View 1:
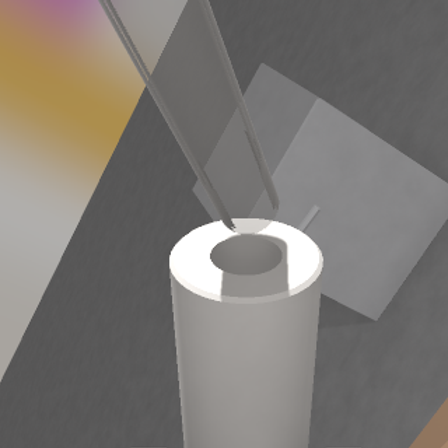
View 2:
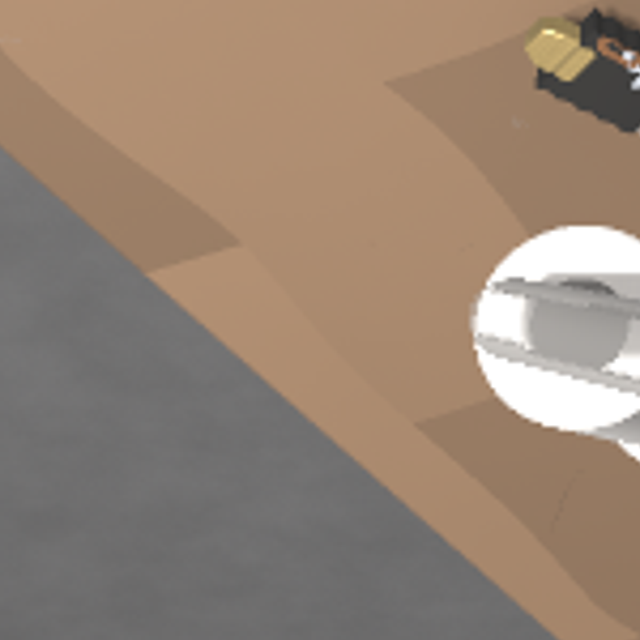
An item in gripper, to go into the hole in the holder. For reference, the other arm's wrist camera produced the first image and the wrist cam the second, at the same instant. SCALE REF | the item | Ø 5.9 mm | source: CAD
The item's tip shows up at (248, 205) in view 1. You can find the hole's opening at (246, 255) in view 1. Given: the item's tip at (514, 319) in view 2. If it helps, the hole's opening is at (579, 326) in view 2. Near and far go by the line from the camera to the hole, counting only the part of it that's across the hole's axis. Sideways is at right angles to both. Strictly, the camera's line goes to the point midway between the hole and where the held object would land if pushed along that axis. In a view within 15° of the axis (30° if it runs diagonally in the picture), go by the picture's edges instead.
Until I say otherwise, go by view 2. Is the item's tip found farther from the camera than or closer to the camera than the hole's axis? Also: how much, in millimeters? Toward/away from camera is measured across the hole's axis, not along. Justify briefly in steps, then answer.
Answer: View 2: tip at (514, 319), hole at (579, 326)
View 1: tip at (248, 205), hole at (246, 255)
Let g be the gap along the axis, d the offset away from view 2's camera, and s the offset downward in view 2
s ≈ 1.1 mm
In view 2 it looks 4.1 mm out along the axis: 0.32 g + 0.95 d - 0.01 s = 4.1
In view 1 it looks 4.6 mm out along the axis: 0.85 g + 0.49 d + 0.2 s = 4.6
Solving: g = 3.3 mm, d = 3.2 mm
Answer: 3.2 mm farther
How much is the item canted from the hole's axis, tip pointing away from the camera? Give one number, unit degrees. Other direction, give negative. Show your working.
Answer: Tip at (514, 319)
10 mm back along its center line: (565, 330)
If it were straight, that would be at (461, 300)
The difference has a component of 95.6 px closer to the camera
At about 15.42 px/mm, that's 95.6 / 15.42 = 6.2 mm
Its tail end leans asin(6.2 / 10) = 38° that way, so its tip points farther from the camera
Answer: 38
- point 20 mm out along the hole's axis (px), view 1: (246, 27)
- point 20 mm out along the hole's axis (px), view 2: (478, 288)
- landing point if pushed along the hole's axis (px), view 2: (530, 324)
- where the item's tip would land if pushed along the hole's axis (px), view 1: (248, 236)
